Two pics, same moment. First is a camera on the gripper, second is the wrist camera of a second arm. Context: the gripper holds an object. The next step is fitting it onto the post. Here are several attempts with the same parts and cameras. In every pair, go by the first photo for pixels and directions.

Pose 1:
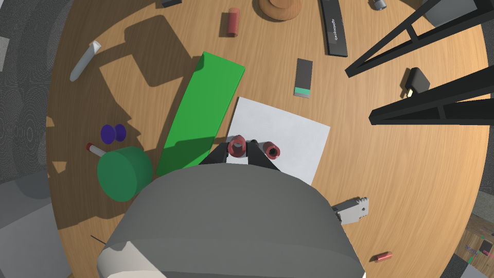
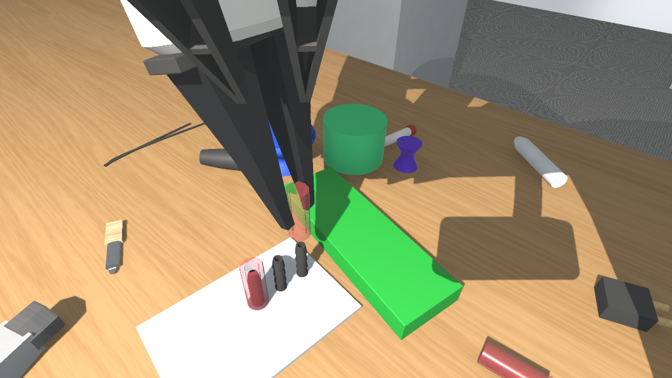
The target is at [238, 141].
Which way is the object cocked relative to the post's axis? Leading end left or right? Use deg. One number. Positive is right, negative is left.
0

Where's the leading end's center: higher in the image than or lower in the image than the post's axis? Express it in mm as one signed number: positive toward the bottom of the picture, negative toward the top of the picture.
0.0

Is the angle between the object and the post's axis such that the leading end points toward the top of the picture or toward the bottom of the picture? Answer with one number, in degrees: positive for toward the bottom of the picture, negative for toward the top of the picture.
0

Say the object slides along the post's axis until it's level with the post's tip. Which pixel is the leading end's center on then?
[238, 141]

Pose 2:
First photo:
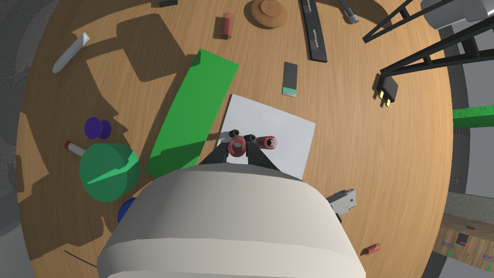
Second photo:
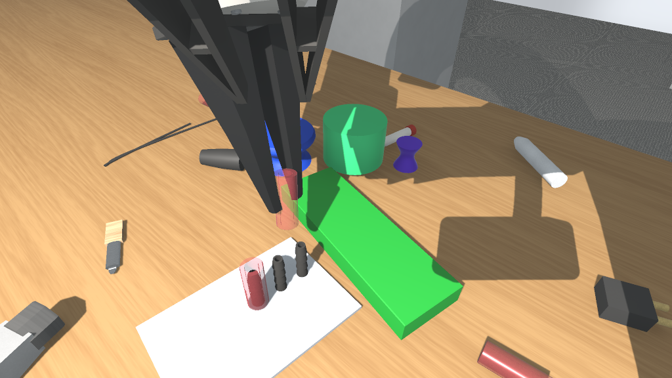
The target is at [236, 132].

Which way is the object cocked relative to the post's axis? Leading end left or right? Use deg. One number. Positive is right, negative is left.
+11

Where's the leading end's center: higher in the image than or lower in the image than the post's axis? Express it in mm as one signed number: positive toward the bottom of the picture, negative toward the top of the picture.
+9.9

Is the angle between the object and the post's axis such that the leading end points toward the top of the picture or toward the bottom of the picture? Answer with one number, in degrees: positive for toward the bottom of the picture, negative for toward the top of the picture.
-7

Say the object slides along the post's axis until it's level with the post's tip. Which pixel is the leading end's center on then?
[235, 142]

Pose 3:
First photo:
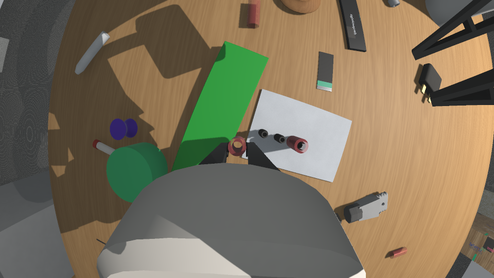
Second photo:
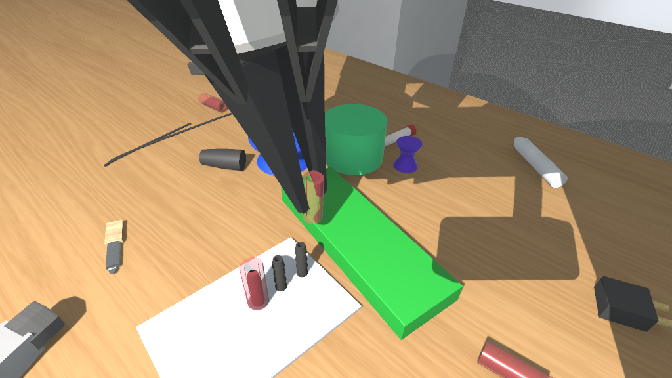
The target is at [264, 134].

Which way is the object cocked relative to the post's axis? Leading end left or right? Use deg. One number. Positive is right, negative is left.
0

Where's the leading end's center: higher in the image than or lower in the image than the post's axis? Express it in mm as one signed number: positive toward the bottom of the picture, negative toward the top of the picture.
+8.2

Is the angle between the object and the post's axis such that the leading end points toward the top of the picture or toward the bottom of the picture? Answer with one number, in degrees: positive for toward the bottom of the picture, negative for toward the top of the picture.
+2

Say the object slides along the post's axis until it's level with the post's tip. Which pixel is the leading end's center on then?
[238, 143]

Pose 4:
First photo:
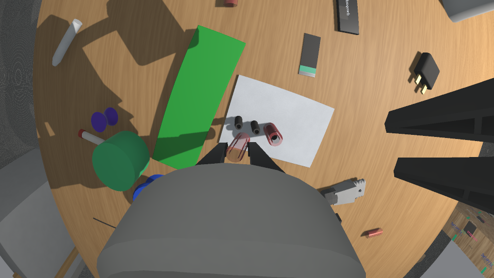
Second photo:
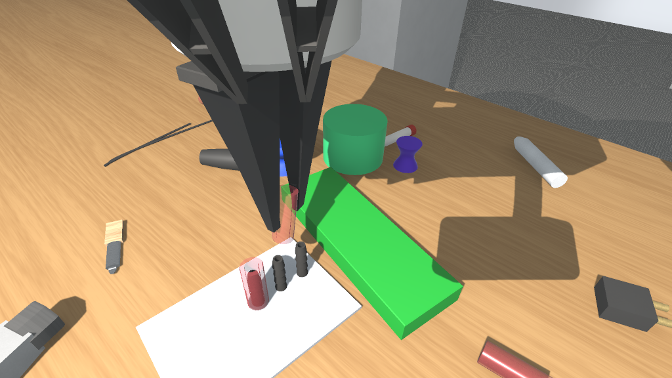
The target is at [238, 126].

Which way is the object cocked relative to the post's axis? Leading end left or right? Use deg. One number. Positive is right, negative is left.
+12

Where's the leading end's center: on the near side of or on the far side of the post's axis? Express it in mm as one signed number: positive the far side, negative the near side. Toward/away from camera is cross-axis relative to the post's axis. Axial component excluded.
+11.3

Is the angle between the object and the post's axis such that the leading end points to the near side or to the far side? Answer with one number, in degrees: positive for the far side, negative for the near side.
+1

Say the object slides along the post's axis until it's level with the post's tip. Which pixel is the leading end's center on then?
[242, 137]

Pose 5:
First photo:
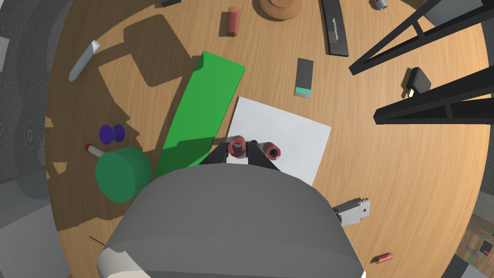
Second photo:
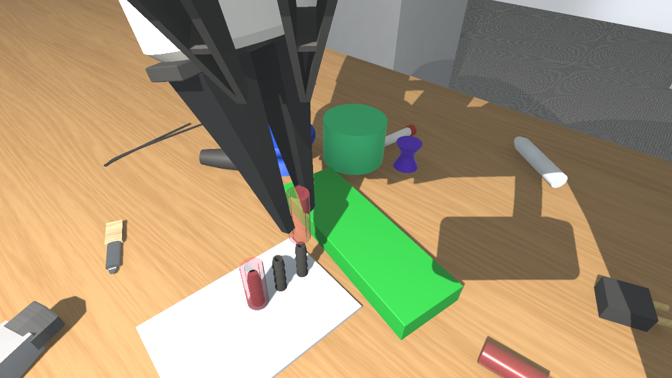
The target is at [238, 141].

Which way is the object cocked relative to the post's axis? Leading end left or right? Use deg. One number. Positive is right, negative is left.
0

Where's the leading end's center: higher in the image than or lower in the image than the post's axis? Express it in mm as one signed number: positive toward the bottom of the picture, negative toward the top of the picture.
0.0

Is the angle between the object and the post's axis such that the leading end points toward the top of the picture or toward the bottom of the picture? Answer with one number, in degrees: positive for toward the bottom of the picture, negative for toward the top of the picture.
0

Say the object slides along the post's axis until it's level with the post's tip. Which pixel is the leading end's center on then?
[238, 141]
